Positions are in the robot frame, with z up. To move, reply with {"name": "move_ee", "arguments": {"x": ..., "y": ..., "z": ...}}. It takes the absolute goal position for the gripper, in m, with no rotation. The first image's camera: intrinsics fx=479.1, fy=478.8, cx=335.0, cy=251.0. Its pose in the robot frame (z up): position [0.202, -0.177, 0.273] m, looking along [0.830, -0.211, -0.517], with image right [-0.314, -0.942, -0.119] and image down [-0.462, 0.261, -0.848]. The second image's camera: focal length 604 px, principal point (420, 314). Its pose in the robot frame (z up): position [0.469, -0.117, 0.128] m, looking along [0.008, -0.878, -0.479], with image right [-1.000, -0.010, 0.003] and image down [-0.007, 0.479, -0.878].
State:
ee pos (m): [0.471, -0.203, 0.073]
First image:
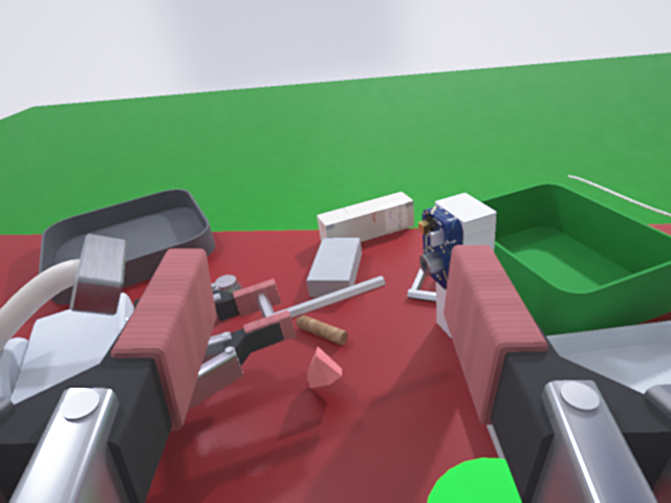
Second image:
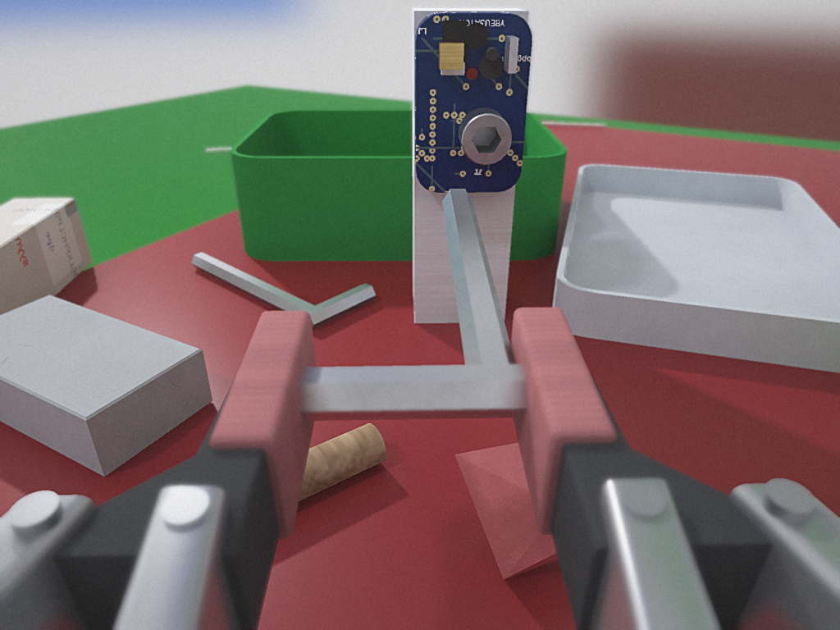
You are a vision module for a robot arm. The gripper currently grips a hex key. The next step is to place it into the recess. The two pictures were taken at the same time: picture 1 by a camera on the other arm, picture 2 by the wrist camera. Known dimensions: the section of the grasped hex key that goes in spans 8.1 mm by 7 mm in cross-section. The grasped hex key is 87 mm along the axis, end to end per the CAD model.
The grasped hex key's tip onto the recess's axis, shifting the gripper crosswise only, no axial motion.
{"name": "move_ee", "arguments": {"x": 0.460, "y": -0.203, "z": 0.083}}
